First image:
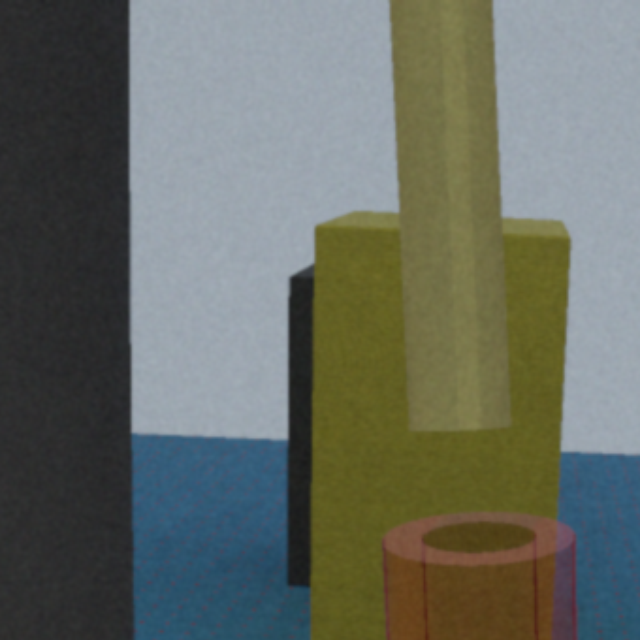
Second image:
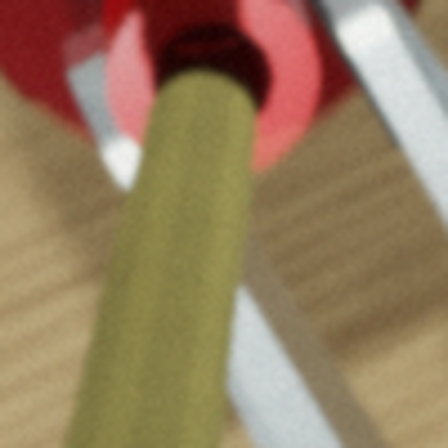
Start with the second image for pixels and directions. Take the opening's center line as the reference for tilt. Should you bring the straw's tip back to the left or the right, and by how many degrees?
The left, 4°
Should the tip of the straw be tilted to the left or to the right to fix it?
The tip should be tilted to the left.
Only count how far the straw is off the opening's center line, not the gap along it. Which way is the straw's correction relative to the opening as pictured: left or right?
Right
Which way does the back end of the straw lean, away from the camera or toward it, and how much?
Toward the camera, 8 degrees.
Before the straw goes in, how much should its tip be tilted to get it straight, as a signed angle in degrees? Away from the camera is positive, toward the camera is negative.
-8°
